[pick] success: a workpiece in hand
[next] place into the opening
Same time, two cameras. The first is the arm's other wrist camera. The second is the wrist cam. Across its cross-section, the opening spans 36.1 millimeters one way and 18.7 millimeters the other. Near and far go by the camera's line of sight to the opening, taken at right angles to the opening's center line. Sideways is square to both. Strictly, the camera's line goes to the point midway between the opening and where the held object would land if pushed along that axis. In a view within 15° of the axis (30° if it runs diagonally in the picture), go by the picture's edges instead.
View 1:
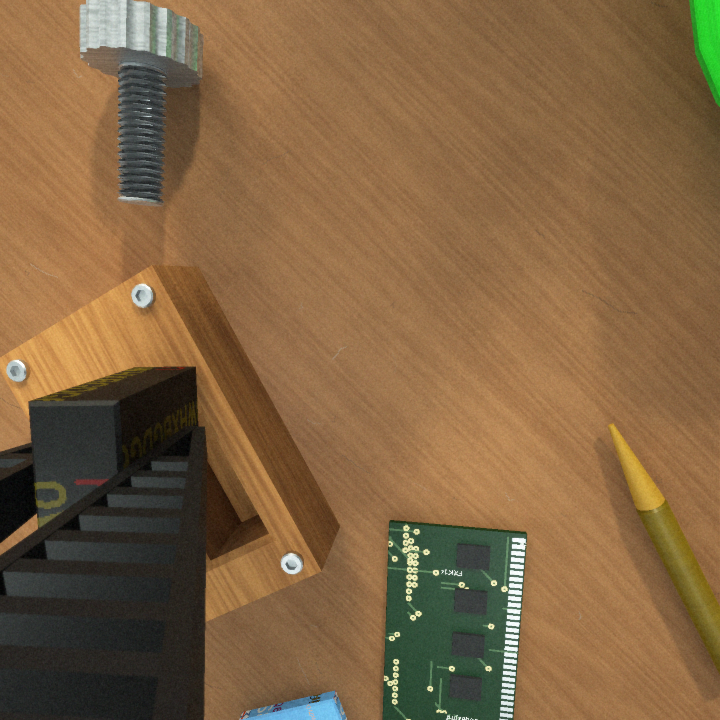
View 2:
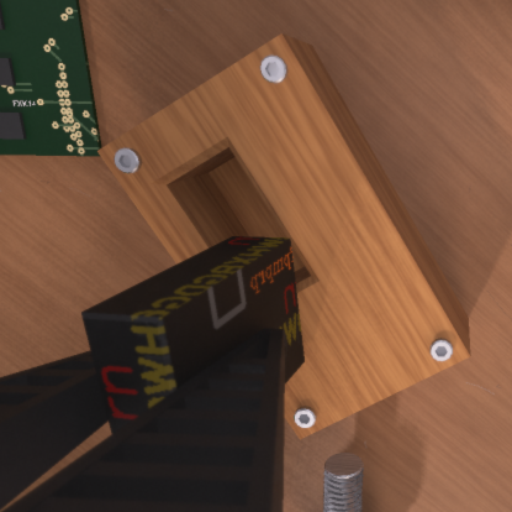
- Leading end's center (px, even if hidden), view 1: [169, 430]
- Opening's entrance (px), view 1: [203, 490]
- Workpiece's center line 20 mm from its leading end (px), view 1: [139, 452]
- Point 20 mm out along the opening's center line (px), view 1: [164, 525]
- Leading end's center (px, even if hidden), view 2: [271, 299]
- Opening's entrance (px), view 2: [237, 233]
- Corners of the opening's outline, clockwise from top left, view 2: [162, 186], [225, 147], [309, 278], [247, 311]
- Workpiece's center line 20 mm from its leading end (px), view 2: [226, 334]
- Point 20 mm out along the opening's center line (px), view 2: [200, 255]
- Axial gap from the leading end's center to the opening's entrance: 2 mm
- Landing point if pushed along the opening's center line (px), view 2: [273, 296]
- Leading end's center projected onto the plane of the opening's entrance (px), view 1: [173, 428]
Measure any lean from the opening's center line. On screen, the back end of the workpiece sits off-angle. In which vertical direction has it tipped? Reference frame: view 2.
Down
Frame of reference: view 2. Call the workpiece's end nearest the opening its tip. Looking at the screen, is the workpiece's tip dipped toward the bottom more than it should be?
No
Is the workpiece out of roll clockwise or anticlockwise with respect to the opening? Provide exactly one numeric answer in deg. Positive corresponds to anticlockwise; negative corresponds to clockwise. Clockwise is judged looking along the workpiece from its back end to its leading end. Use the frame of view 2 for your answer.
-28
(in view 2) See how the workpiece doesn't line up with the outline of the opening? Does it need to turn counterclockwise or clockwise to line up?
counterclockwise
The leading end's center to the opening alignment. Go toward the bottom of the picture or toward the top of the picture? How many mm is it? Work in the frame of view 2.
16 mm up
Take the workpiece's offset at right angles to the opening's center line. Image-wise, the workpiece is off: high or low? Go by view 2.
Low
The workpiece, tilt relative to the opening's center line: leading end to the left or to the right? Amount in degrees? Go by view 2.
9 deg right
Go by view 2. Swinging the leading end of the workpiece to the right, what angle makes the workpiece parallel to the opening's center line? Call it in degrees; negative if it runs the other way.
-9
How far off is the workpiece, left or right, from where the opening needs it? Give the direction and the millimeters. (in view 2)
8 mm right
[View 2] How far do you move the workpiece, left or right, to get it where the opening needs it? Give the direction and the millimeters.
8 mm left
